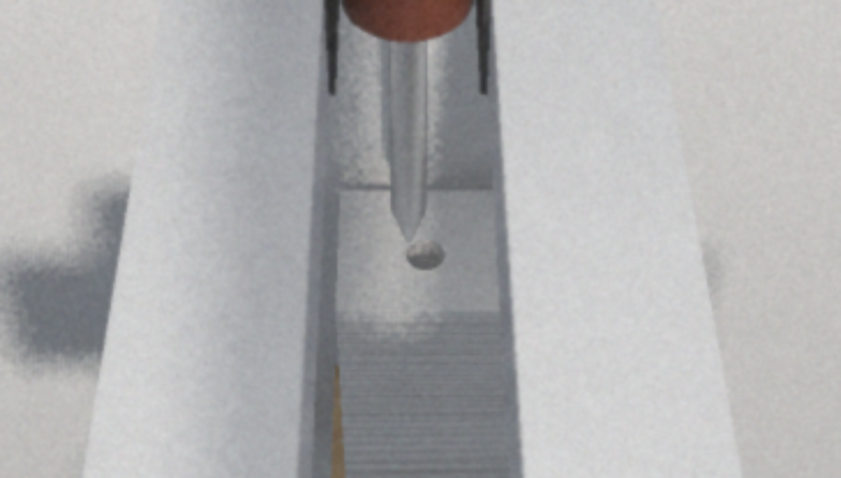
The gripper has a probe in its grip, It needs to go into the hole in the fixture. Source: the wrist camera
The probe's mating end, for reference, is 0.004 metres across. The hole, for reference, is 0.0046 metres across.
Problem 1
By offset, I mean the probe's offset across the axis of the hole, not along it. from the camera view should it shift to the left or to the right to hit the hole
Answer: to the right
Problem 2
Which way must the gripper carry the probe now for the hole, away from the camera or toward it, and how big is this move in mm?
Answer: Away from the camera, 6.0 mm.
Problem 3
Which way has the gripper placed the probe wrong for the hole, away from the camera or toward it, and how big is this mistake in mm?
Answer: Toward the camera, 6.0 mm.
